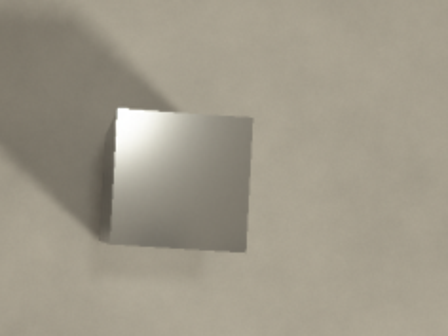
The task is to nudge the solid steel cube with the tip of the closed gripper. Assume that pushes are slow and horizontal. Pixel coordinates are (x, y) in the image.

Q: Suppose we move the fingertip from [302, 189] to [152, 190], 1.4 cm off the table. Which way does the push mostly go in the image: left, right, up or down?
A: left

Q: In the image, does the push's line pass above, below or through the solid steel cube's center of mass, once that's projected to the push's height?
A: Through it

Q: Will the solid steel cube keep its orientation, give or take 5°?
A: Yes
